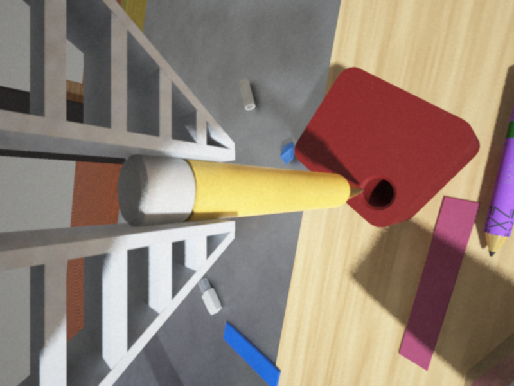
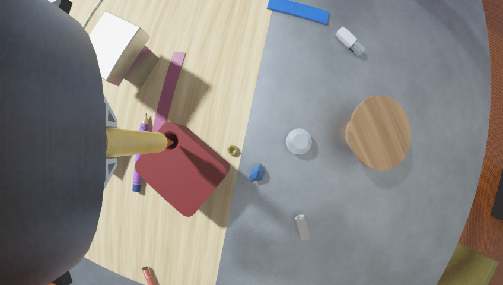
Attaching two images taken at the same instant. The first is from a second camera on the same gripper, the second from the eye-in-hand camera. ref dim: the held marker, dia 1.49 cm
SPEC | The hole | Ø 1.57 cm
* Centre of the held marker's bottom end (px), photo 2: (172, 142)
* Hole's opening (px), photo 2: (169, 141)

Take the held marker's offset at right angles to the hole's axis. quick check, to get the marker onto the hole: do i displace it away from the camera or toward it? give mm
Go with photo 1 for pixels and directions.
toward the camera, 5.3 mm

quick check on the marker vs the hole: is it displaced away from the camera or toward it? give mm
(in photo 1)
away from the camera, 5.3 mm
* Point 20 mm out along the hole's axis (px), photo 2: (161, 141)
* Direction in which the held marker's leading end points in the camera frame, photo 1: [0.71, 0.00, 0.71]
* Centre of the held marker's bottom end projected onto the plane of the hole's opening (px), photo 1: (366, 190)
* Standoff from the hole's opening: 6.2 mm

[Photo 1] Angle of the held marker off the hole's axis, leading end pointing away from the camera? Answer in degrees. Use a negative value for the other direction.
0
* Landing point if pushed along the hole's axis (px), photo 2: (175, 142)
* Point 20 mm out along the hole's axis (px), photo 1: (362, 193)
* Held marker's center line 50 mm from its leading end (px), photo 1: (312, 190)
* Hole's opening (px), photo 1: (376, 192)
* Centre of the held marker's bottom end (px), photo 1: (362, 190)

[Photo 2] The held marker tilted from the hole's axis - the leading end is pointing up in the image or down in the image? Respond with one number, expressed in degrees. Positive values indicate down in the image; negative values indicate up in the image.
0
